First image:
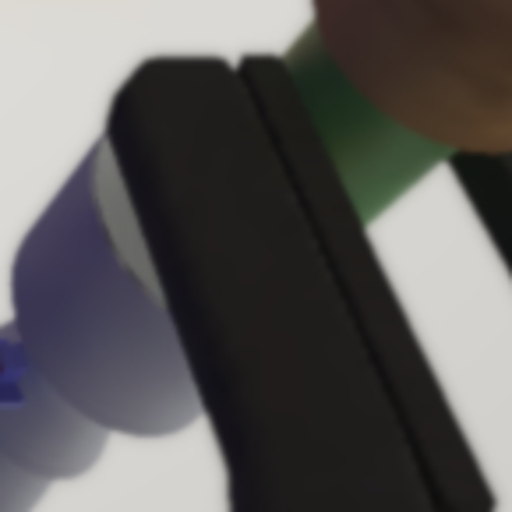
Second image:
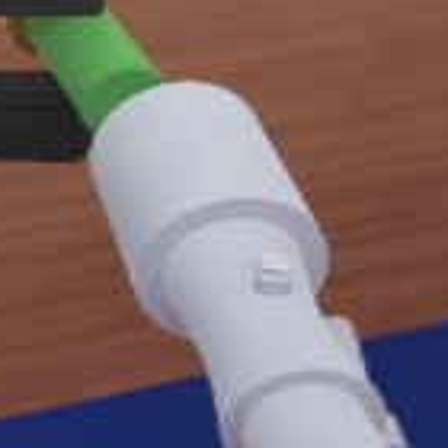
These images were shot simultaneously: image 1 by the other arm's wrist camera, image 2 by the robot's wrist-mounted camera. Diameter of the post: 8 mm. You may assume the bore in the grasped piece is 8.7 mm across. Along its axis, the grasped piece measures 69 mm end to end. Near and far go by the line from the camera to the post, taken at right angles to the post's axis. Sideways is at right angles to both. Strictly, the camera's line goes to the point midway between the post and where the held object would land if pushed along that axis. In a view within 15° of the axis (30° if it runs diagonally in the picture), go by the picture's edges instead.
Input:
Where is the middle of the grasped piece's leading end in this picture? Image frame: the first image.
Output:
(207, 214)
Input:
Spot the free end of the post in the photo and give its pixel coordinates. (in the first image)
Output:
(266, 199)
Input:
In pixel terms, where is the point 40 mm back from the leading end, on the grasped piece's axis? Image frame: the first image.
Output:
(8, 432)
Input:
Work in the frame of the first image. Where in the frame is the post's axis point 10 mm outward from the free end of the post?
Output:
(210, 256)
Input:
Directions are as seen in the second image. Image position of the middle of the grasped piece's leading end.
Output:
(173, 149)
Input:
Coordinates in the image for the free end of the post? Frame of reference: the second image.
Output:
(127, 107)
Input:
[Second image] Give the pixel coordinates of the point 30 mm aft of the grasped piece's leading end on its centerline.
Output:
(290, 400)
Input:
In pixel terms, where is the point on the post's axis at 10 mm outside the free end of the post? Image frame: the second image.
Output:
(165, 160)
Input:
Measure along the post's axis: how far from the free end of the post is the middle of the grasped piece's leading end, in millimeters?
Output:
7.4 mm
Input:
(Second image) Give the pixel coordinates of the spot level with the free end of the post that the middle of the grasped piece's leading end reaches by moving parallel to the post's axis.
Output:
(144, 110)
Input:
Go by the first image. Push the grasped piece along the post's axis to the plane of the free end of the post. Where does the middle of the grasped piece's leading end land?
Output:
(248, 170)
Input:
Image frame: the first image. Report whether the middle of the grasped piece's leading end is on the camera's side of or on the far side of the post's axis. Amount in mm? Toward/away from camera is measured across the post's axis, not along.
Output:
Far side, 0.6 mm
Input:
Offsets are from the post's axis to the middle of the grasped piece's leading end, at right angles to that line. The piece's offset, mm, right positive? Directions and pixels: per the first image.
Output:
-1.6 mm
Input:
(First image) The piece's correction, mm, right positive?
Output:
1.6 mm
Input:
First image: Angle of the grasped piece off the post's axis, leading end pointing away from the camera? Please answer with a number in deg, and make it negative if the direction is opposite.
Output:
7
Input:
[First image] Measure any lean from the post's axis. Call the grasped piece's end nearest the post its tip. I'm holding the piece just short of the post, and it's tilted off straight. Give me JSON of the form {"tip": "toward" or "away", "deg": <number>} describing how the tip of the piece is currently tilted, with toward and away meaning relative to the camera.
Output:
{"tip": "away", "deg": 7}
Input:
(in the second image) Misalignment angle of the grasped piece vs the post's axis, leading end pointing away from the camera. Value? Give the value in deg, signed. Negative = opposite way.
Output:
-2
